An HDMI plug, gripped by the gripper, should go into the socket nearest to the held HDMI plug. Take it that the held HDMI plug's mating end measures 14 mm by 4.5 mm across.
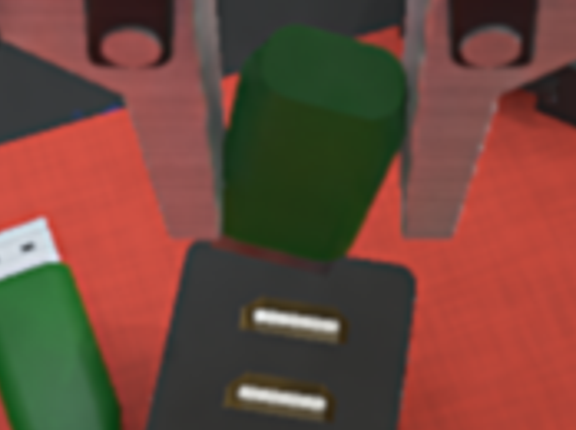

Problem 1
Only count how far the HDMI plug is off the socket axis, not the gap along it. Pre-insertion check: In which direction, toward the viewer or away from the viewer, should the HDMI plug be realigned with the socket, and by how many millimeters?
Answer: Away from the viewer, 2.9 mm
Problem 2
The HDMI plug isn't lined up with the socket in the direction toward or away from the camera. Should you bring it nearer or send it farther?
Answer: Farther
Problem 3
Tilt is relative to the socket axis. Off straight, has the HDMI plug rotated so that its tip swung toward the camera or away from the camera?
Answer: Away from the camera
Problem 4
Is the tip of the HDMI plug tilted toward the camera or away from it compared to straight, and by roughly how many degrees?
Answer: Away from the camera, 3°
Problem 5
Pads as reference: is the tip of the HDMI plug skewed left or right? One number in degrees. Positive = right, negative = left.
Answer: -9
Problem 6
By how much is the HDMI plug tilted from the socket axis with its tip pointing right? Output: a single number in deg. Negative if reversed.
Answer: -10
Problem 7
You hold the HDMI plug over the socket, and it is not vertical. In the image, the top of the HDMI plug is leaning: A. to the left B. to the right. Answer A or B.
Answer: B
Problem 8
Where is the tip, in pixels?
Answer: (273, 245)
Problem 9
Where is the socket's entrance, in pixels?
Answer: (296, 318)
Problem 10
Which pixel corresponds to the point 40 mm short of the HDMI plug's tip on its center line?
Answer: (333, 74)
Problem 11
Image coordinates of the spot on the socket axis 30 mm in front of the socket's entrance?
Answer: (290, 219)
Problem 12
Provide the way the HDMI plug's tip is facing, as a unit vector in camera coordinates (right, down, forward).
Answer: [-0.16, 0.41, 0.90]
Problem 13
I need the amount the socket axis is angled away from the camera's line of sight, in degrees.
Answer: 23°
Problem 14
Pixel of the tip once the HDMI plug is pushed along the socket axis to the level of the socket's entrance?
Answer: (280, 340)
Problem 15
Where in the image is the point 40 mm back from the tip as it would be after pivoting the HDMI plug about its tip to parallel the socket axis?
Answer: (257, 56)
